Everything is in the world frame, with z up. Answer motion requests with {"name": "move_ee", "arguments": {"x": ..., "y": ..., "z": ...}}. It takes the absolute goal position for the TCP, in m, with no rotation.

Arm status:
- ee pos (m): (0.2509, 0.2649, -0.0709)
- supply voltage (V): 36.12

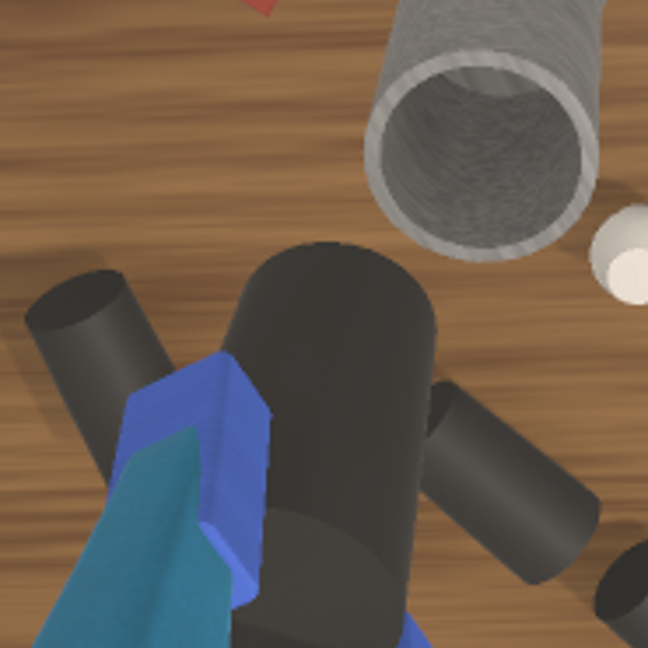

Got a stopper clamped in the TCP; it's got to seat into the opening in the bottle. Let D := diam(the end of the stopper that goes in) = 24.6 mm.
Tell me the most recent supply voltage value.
36.12 V
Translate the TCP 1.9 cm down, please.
{"name": "move_ee", "arguments": {"x": 0.2509, "y": 0.2649, "z": -0.0899}}
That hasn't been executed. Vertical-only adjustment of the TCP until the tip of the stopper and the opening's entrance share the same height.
{"name": "move_ee", "arguments": {"x": 0.2509, "y": 0.2649, "z": -0.0965}}
